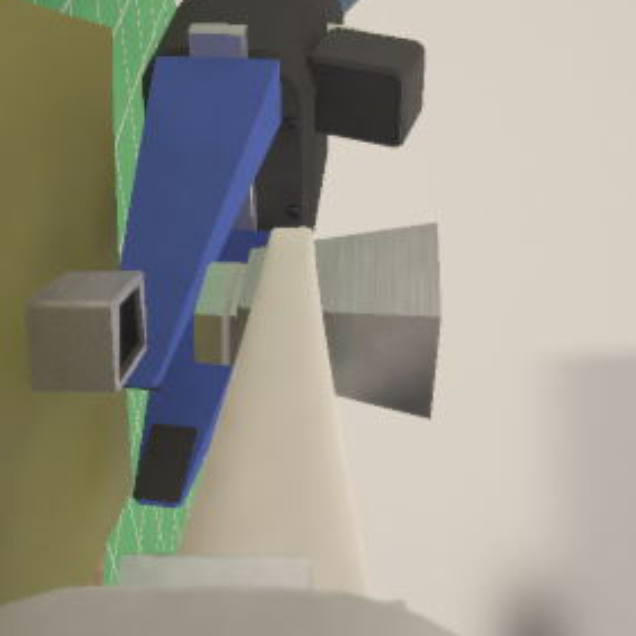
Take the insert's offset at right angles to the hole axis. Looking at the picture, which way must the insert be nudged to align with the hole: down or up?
Down
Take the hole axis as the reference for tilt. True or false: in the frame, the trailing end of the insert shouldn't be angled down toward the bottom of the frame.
True
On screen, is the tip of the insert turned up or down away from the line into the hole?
up
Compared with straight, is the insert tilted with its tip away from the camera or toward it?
It's tilted with its tip away from the camera.
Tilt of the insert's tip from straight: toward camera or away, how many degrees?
Away, 3°
